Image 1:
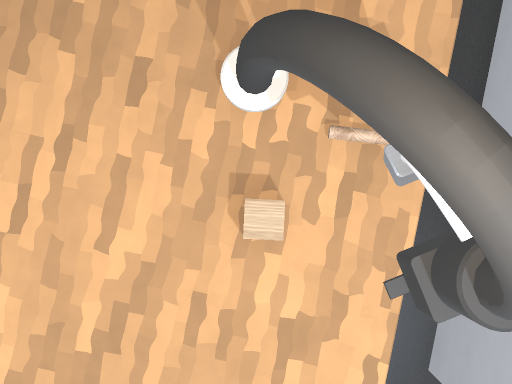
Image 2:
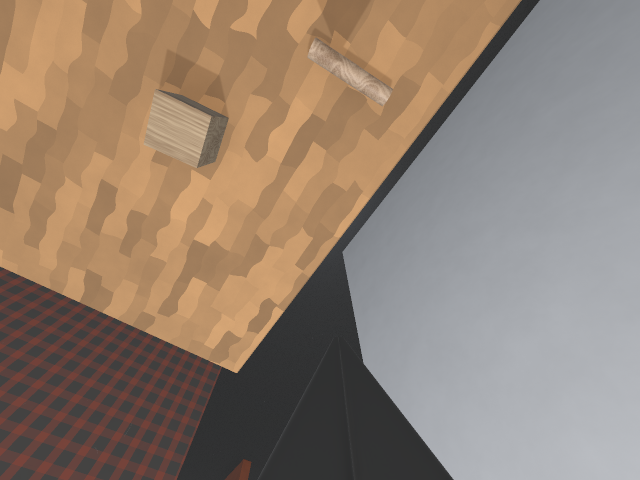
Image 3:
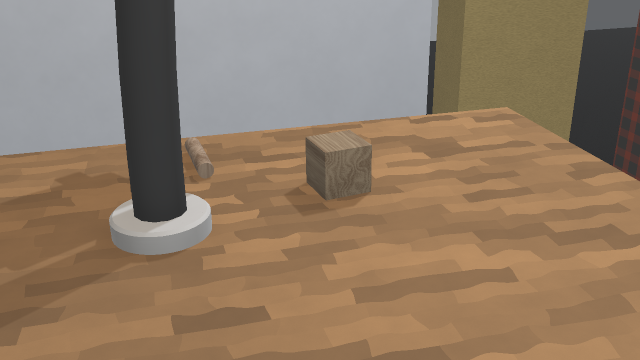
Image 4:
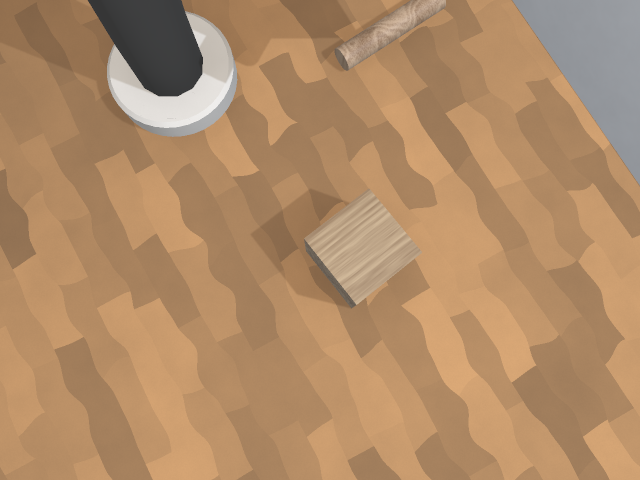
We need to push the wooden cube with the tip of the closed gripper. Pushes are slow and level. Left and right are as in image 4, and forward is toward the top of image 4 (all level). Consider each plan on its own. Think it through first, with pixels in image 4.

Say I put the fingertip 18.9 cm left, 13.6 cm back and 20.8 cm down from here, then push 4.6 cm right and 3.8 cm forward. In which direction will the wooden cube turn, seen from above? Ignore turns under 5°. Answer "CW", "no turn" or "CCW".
Center of mass: (359, 251)
Path: (296, 333) to (364, 276)
Looking along the push, its line passes 1.4 cm right of the center of mass.
Pushing on the right turns it counterclockwise.
Answer: CCW

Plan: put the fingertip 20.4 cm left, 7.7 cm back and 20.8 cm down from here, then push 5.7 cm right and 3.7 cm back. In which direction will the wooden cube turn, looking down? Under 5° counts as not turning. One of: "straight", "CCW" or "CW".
Center of mass: (359, 251)
Path: (274, 246) to (358, 301)
Looking along the push, its line passes 2.6 cm right of the center of mass.
Pushing on the right turns it counterclockwise.
Answer: CCW

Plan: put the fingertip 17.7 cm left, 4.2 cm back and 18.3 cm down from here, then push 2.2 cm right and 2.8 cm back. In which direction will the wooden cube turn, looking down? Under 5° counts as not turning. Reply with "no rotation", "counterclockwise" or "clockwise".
Center of mass: (359, 251)
Path: (314, 187) to (348, 229)
Looking along the push, its line passes 0.2 cm left of the center of mass.
That leaves almost no lever to turn it.
Answer: no rotation
